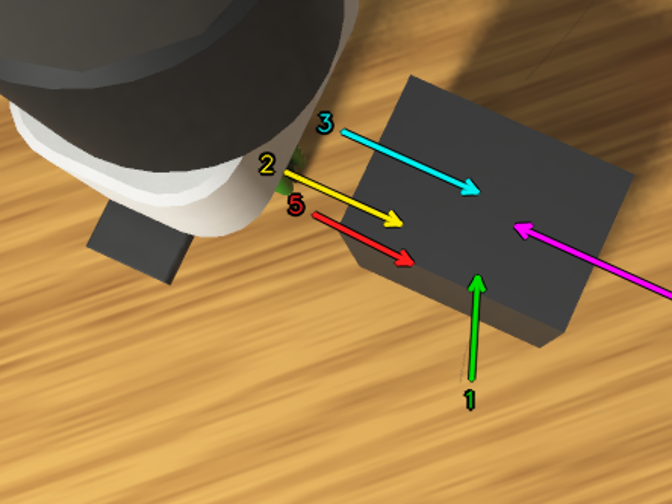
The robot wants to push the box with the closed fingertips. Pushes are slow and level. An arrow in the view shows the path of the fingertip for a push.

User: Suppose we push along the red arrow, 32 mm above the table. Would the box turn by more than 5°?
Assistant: Yes.
